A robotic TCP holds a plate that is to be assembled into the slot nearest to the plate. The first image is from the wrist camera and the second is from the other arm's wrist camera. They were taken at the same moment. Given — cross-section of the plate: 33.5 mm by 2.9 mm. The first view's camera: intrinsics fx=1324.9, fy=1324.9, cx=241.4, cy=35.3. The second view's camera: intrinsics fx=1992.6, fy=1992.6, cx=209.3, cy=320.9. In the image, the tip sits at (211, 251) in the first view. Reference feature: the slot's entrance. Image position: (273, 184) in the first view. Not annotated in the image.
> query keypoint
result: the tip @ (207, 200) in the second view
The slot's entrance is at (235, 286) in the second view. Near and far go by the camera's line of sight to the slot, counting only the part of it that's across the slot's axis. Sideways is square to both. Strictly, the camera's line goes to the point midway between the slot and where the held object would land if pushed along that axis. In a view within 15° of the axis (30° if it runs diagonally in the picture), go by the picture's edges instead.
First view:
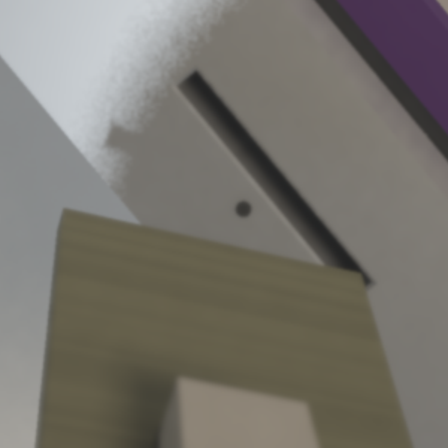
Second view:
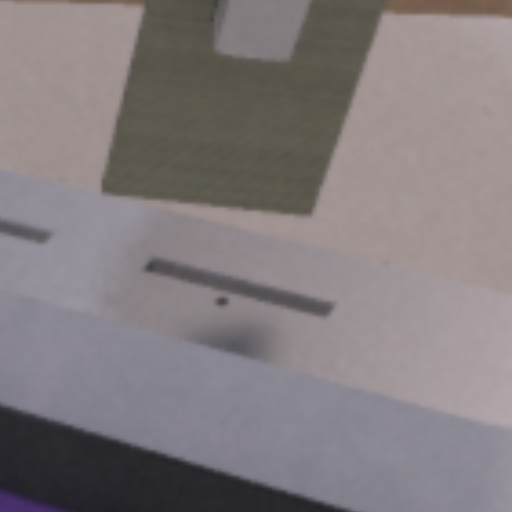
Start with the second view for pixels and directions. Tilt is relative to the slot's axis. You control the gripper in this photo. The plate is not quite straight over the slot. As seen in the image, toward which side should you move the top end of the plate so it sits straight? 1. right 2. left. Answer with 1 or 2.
2
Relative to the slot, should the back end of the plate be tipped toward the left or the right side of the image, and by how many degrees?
Toward the left side, 16 degrees
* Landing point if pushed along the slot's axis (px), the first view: (234, 206)
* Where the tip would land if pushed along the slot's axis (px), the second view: (214, 303)
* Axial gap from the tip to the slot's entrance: 20.1 mm
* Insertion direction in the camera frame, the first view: [0.12, -0.12, 0.99]
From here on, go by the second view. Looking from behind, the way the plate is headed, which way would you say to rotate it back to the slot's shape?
Clockwise.
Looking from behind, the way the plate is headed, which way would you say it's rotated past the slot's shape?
Counterclockwise.
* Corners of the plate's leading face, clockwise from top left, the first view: (63, 206), (360, 272), (352, 294), (57, 229)
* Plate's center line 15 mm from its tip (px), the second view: (228, 129)
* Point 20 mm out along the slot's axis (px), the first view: (256, 227)
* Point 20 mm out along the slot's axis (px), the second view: (229, 184)
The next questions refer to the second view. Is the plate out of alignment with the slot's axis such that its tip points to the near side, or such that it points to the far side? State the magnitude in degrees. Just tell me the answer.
10° to the far side
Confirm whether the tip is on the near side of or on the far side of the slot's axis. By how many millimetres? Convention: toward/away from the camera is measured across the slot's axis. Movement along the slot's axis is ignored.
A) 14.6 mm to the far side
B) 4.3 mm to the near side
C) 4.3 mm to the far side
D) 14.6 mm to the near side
B
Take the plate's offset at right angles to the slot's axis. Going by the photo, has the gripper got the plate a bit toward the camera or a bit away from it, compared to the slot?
A bit toward the camera, 4.3 mm.
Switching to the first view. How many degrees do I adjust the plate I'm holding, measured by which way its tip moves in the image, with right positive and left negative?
16°
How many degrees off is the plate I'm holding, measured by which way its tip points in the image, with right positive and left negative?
-16°
